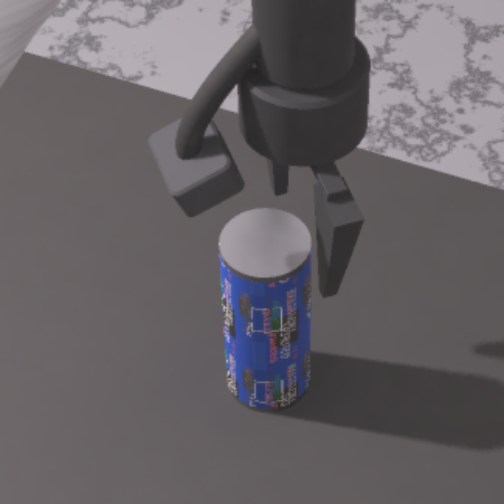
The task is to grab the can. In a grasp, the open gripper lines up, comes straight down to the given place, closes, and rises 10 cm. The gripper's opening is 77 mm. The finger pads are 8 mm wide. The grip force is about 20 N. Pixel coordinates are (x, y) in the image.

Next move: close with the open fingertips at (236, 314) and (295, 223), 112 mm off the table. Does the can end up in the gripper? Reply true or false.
true
